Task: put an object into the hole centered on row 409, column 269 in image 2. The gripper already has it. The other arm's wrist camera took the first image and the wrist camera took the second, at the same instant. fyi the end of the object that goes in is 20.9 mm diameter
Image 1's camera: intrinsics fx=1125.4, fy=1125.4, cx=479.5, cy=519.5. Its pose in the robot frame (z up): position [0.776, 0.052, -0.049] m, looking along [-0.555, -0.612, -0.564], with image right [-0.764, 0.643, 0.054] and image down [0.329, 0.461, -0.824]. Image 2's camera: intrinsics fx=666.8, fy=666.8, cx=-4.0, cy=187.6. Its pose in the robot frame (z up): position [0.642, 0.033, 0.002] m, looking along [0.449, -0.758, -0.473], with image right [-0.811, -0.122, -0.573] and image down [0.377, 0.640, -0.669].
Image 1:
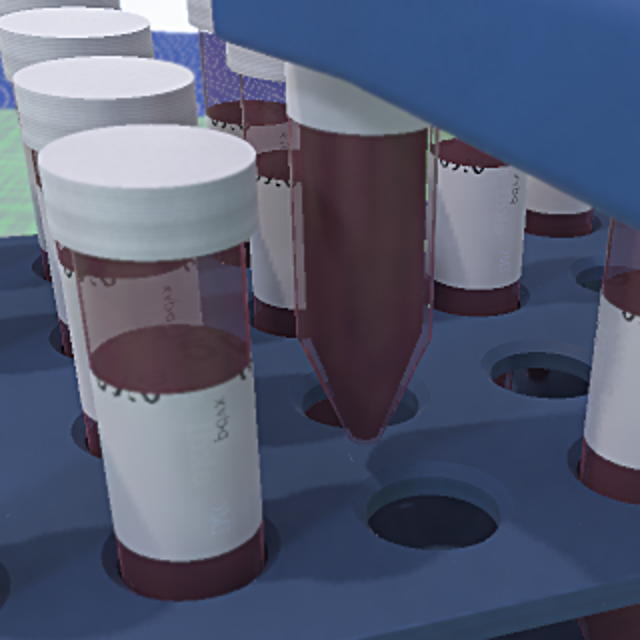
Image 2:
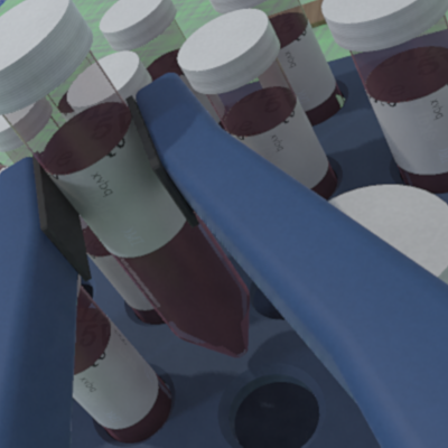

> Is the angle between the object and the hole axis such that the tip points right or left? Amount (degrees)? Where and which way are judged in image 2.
0°
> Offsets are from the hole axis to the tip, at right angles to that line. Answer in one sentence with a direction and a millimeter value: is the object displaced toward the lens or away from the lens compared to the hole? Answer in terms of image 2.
It is displaced 14.8 mm away from the lens.
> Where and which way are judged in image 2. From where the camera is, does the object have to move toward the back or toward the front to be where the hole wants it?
front
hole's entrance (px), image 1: (433, 502)
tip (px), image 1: (364, 437)
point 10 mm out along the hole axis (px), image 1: (435, 449)
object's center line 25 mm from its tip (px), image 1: (364, 294)
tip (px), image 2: (238, 349)
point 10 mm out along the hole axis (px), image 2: (253, 387)
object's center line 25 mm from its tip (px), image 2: (196, 291)
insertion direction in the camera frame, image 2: [0.57, 0.67, 0.47]
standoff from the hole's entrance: 6.0 mm
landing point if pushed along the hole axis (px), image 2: (247, 361)
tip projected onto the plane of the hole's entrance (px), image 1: (365, 468)
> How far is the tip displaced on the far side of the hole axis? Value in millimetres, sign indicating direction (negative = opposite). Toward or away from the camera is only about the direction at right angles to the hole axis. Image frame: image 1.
10.0
